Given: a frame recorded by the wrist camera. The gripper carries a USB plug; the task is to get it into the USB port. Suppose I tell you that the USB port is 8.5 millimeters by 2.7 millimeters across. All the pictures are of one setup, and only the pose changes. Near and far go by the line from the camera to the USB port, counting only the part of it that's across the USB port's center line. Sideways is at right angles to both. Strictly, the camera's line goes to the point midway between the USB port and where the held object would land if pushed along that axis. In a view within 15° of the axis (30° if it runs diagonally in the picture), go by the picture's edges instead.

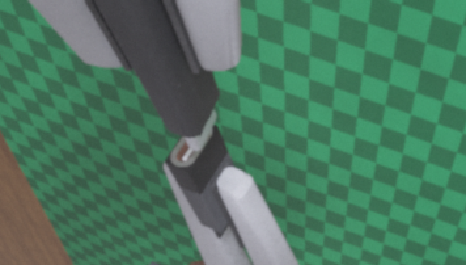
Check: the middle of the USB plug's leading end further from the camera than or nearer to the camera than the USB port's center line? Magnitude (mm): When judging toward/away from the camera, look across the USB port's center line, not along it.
Nearer, 3.7 mm
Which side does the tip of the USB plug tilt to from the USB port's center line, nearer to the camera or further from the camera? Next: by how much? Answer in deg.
Further, 9 deg
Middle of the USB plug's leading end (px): (203,131)

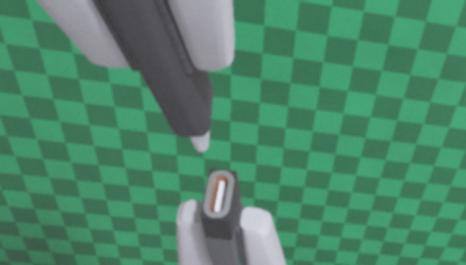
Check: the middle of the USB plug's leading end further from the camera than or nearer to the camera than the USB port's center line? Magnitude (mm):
Further, 5.6 mm
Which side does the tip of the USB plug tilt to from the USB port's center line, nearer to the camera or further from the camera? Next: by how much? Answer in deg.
Further, 7 deg
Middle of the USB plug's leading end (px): (203,131)

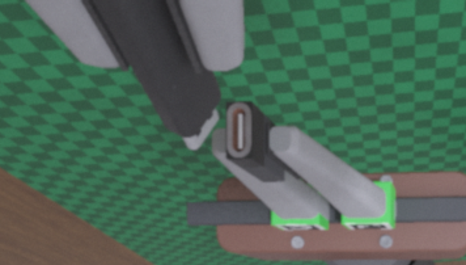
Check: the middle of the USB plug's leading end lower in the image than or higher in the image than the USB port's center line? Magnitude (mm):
Lower, 3.3 mm
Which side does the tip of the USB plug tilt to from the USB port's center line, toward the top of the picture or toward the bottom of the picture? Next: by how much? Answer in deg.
Down, 14 deg
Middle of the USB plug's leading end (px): (203,131)

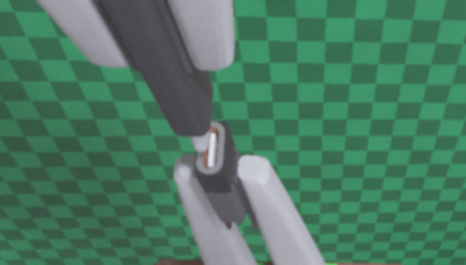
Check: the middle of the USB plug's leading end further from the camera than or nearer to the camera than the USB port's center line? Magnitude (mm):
0.0 mm
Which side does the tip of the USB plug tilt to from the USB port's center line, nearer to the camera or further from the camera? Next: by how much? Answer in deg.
0 deg
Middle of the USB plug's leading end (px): (203,131)

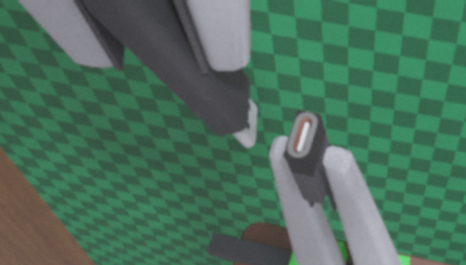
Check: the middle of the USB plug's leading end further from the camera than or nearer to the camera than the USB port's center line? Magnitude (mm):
Nearer, 7.3 mm
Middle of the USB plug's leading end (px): (250,126)

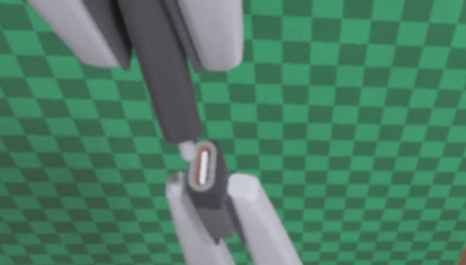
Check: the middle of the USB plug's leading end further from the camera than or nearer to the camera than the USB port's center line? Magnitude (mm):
Nearer, 0.9 mm
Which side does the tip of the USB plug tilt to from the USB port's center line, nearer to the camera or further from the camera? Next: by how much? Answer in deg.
Nearer, 2 deg
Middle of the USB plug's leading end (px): (184,141)

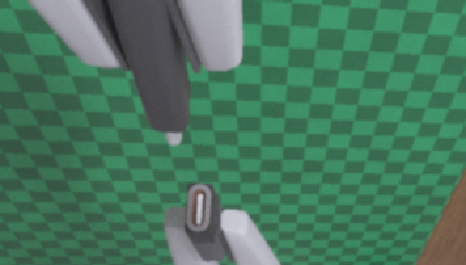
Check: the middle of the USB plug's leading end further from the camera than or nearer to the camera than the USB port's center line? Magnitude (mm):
Further, 5.2 mm
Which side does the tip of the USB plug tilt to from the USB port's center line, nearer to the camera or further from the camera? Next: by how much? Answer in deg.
Further, 2 deg
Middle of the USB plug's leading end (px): (174,123)

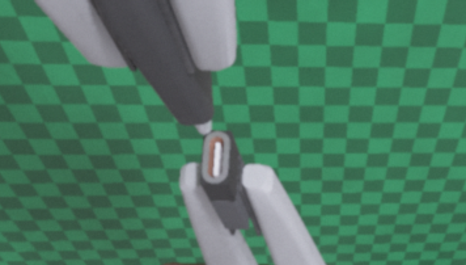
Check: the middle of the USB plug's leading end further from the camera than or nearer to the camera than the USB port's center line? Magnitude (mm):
Further, 4.0 mm
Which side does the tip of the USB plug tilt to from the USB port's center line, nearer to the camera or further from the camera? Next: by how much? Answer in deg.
Further, 8 deg
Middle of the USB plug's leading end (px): (203,112)
